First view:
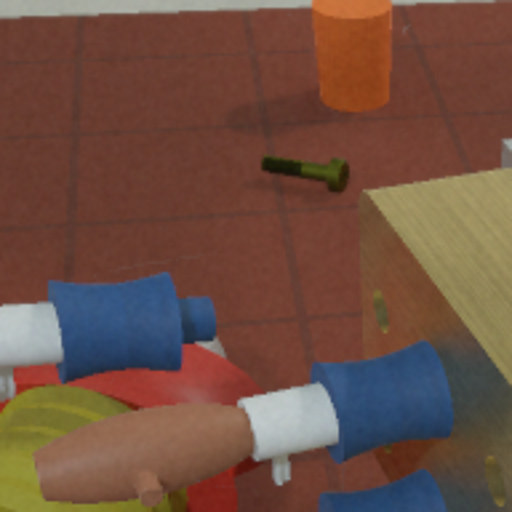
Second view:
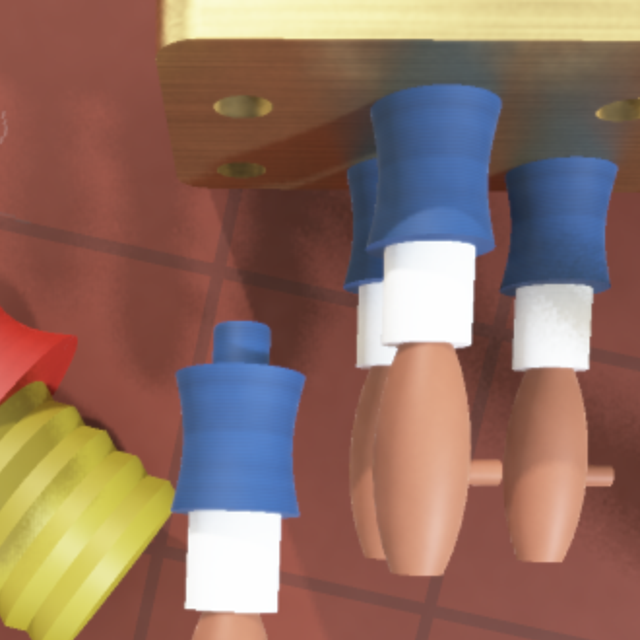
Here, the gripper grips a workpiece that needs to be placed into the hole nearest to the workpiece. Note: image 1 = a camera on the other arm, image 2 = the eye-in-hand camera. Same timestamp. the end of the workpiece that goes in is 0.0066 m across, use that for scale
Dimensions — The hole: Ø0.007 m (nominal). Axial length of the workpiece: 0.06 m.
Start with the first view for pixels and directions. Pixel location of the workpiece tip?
(211, 318)
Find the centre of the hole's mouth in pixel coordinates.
(381, 311)
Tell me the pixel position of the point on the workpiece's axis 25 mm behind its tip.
(29, 334)
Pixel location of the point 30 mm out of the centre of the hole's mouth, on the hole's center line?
(186, 349)
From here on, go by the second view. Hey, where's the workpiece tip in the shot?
(242, 327)
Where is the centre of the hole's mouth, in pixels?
(243, 107)
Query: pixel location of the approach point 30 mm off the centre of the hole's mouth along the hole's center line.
(238, 367)
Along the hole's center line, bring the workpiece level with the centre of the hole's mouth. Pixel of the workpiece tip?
(246, 91)
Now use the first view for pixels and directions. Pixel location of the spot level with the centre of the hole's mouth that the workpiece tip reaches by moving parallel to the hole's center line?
(381, 286)
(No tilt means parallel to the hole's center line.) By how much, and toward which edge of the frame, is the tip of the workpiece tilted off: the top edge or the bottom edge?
6° toward the bottom edge
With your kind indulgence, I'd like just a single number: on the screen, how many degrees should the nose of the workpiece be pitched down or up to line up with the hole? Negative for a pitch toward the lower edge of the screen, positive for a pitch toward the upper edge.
+6°
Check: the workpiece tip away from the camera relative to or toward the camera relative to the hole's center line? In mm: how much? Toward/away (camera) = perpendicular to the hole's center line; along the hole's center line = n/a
toward, 2.8 mm
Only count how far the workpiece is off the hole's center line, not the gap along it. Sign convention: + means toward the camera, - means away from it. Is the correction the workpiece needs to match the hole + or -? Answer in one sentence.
The correction is -.
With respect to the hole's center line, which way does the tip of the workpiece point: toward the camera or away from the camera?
away
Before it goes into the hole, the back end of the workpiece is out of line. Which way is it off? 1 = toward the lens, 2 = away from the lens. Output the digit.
1
